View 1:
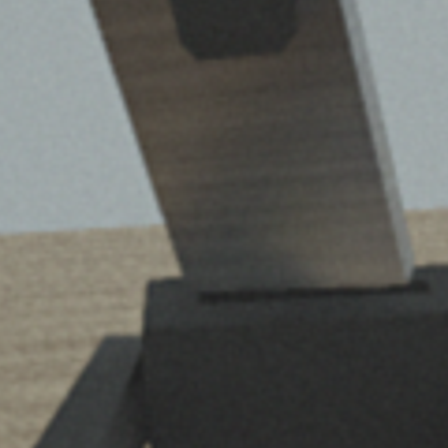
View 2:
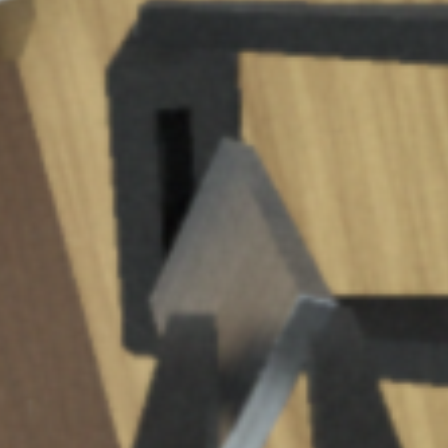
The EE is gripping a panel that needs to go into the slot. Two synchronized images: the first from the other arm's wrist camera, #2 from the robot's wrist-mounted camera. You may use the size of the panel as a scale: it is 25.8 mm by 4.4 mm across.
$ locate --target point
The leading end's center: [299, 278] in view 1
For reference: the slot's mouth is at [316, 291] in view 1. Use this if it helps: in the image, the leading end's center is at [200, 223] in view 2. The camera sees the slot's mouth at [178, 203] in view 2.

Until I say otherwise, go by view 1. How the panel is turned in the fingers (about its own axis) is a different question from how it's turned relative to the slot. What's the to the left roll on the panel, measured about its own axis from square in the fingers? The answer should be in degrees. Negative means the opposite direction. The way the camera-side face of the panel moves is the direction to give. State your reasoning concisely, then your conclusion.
Across its leading end, its midline runs from [194, 282] to [411, 273]
Square in the fingers, that would run from [186, 311] to [410, 245]
So it's rolled about 26° to the left
Answer: 26
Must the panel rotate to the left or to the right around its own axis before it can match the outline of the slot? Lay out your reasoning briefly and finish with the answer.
Across its leading end, its midline runs from [194, 282] to [411, 273]
Matched to the slot, that would run from [186, 309] to [411, 247]
So it's rolled about 24° to the left
Answer: Right
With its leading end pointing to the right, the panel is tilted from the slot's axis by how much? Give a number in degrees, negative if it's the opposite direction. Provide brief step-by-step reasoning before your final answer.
Leading end at [299, 278]
20 mm back along its center line: [253, 116]
If it were straight, that would be at [295, 98]
The difference has a component of 41.1 px to the left
At about 9.58 px/mm, that's 41.1 / 9.58 = 4.3 mm
Its back end leans asin(4.3 / 20) = 12° that way, so its leading end points to the right
Answer: 12
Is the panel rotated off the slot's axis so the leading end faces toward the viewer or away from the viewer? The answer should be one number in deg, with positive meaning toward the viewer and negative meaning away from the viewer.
-14
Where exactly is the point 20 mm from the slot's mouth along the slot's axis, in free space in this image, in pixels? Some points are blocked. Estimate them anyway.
[313, 117]
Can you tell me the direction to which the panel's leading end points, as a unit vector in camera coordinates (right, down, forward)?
[0.22, 0.86, 0.45]
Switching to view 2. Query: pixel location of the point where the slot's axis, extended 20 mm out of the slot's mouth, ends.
[169, 251]
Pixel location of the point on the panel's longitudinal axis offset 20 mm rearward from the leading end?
[233, 308]
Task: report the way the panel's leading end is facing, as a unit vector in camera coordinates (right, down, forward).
[-0.24, -0.44, 0.87]
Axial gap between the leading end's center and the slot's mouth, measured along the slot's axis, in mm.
2.6 mm
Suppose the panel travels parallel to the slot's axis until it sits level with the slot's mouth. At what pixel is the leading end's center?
[200, 218]
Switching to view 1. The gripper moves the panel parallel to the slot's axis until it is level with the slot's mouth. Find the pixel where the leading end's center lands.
[299, 300]
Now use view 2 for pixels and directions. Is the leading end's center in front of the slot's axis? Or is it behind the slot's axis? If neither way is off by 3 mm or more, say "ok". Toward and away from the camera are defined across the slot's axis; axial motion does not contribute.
ok
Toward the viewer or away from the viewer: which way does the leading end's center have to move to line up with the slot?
Toward
